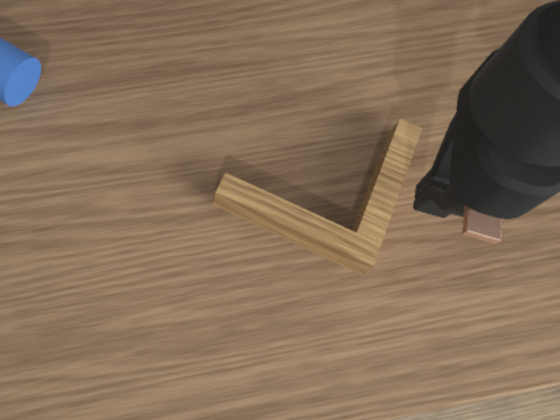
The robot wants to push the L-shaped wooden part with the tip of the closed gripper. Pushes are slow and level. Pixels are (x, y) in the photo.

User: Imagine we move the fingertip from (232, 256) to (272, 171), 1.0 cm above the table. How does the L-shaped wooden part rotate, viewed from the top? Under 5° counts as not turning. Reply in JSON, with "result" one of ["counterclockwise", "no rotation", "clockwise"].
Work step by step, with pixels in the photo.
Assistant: In the photo, it goes mostly up.
The center of mass is at (337, 204).
The push's line passes left of the center of mass.
Pushing up, left of the center of mass, turns it clockwise.
Answer: {"result": "clockwise"}
